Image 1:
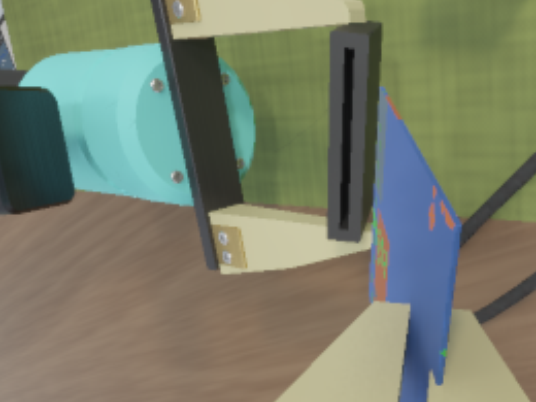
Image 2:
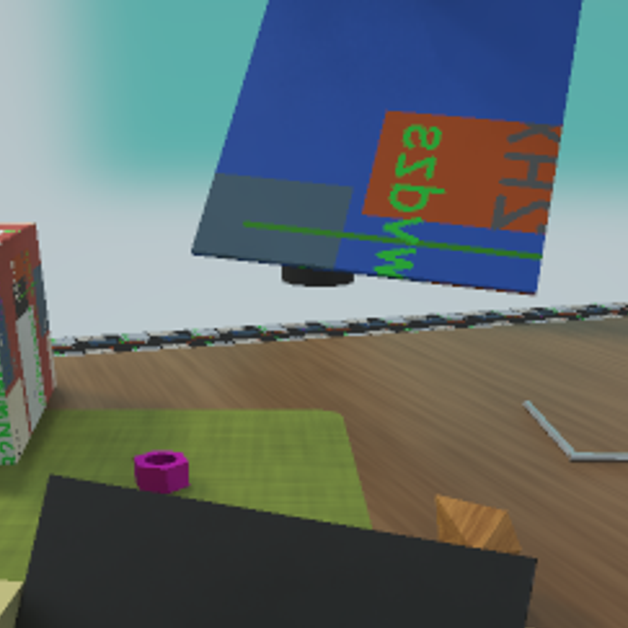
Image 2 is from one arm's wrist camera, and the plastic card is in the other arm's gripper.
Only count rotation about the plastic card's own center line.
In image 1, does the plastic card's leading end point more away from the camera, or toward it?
away
